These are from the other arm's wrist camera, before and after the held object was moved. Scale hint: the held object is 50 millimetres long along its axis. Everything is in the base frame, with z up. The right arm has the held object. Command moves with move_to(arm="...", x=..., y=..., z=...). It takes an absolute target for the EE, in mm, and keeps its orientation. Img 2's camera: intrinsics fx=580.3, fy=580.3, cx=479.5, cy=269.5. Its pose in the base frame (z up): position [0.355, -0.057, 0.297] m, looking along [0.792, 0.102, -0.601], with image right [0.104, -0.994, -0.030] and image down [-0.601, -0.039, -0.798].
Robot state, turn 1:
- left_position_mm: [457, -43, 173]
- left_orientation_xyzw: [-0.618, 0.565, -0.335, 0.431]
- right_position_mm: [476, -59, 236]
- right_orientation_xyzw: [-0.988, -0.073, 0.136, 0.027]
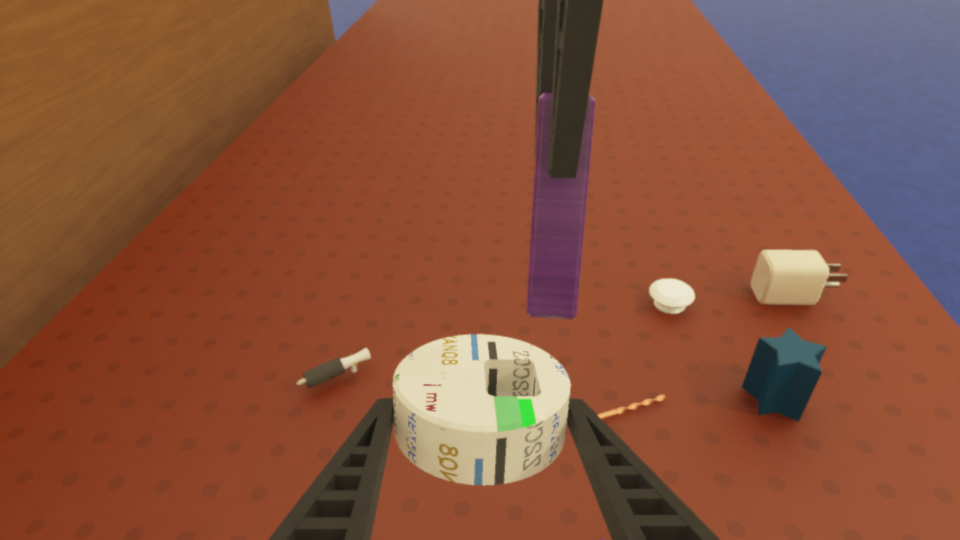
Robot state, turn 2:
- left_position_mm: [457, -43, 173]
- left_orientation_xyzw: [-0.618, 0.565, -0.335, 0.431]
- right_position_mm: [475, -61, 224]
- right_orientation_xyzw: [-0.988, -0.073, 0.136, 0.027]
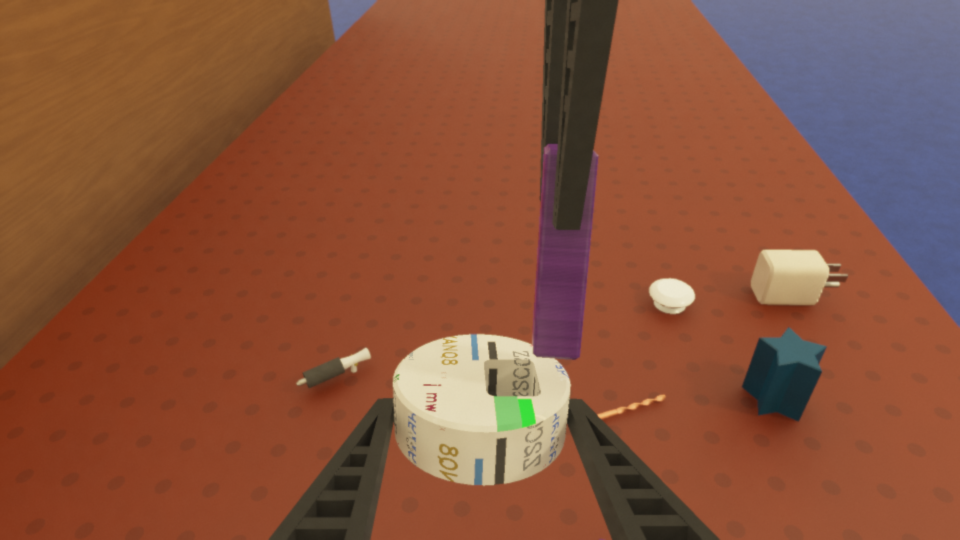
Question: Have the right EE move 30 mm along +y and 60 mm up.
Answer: move_to(arm="right", x=475, y=-31, z=284)
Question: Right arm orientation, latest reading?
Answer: [-0.988, -0.073, 0.136, 0.027]
